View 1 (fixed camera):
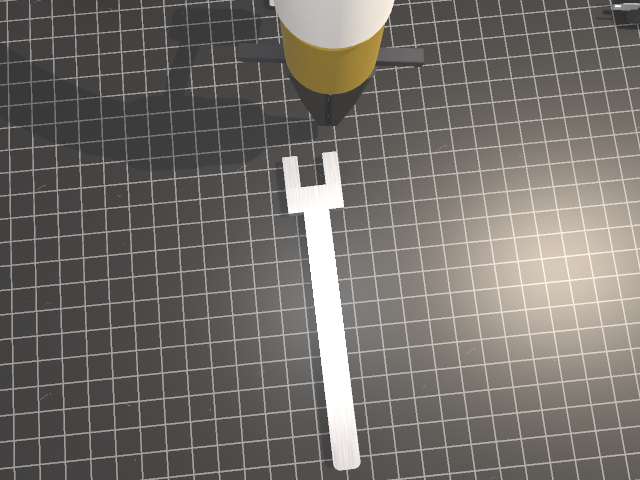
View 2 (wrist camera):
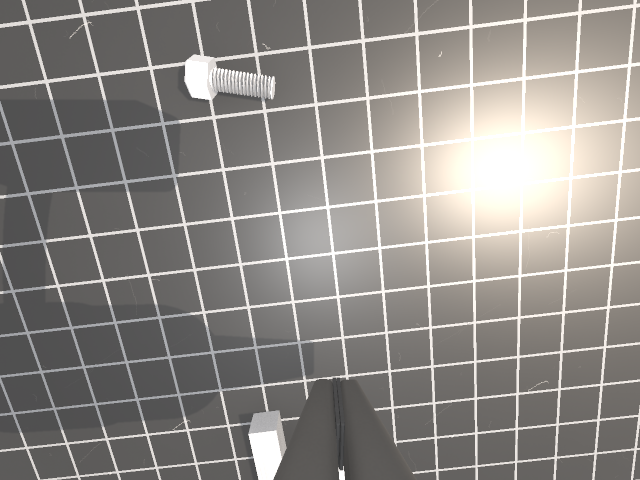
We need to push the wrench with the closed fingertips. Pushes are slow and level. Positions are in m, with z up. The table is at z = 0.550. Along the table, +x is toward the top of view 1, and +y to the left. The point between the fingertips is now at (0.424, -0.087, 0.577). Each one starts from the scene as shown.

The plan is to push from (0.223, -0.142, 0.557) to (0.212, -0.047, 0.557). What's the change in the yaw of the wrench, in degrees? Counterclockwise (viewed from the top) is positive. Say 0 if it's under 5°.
-28

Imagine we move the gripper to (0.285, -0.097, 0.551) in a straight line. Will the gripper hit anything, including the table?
Yes.

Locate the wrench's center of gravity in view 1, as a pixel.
(325, 290)

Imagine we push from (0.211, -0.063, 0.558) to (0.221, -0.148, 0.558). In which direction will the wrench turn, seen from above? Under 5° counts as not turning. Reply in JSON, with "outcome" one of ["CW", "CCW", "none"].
{"outcome": "CCW"}

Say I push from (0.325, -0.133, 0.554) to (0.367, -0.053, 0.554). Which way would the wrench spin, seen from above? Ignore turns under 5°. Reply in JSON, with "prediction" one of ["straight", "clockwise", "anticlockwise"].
{"prediction": "anticlockwise"}

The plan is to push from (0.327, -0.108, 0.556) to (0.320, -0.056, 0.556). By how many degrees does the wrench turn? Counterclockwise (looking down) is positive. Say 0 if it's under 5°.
19

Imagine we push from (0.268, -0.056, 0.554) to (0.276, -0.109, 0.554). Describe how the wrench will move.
It slides, and turns counterclockwise by about 20° (seen from above).

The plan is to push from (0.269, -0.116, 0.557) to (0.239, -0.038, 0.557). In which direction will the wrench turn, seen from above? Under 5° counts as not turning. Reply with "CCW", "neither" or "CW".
CW

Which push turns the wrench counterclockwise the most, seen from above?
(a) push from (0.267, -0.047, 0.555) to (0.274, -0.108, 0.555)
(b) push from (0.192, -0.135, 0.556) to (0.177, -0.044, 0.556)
(a)
